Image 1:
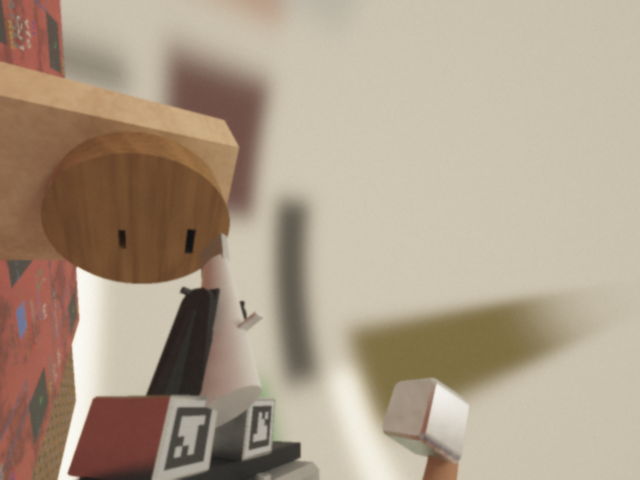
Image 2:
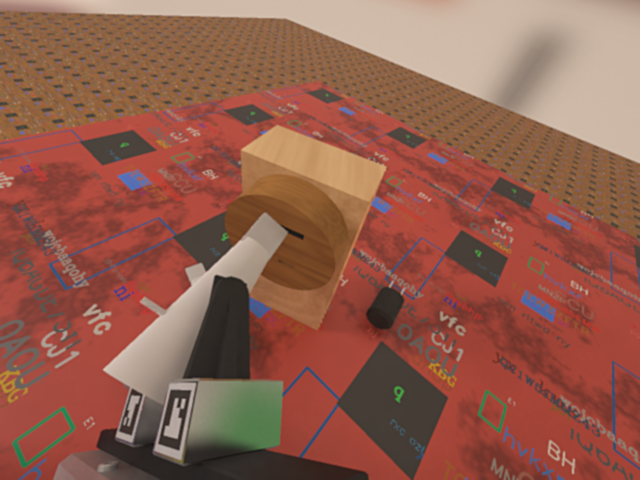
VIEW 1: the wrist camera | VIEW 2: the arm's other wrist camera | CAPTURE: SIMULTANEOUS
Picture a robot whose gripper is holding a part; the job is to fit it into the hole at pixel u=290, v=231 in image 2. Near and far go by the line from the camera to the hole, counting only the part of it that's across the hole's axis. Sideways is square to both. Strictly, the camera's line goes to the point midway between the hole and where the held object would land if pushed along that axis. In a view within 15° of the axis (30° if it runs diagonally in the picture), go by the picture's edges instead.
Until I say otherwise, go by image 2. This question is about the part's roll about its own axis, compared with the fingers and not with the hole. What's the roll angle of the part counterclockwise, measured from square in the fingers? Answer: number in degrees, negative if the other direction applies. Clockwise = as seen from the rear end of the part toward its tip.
10

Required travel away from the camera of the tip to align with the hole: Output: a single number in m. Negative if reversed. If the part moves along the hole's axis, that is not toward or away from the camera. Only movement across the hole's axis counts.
0.0066

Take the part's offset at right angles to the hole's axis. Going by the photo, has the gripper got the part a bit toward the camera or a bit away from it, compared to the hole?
A bit toward the camera, 6.6 mm.

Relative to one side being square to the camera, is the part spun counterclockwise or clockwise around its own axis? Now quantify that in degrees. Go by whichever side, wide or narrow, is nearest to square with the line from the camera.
clockwise, 7 deg

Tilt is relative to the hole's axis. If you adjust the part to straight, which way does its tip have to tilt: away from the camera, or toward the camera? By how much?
Away from the camera, 7 degrees

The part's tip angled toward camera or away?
toward

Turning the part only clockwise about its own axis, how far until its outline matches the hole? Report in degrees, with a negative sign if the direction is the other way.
-30

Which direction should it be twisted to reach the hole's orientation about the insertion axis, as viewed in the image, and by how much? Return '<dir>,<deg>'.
counterclockwise,30

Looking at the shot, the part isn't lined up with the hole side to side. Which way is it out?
Left

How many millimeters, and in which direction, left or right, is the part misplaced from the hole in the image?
8.2 mm, left

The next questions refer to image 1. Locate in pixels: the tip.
(213, 243)

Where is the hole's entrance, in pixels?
(190, 241)

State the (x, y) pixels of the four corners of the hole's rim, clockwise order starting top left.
(187, 229), (196, 229), (192, 253), (184, 253)

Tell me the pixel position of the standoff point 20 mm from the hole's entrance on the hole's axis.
(194, 269)

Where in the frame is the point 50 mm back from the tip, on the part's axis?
(218, 330)

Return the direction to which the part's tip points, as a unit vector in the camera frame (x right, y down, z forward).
[-0.31, -0.63, 0.72]

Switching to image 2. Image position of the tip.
(275, 223)

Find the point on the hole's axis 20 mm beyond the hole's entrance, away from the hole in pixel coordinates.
(270, 258)

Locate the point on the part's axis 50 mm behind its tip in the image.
(204, 315)

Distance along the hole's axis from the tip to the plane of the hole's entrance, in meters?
0.0075 m

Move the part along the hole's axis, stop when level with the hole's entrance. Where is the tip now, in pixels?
(283, 214)

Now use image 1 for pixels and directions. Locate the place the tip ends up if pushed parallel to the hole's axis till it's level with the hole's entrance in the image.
(211, 234)

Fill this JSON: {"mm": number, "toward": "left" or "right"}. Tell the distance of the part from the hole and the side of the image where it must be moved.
{"mm": 10.2, "toward": "left"}

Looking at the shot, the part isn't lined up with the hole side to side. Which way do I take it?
Left
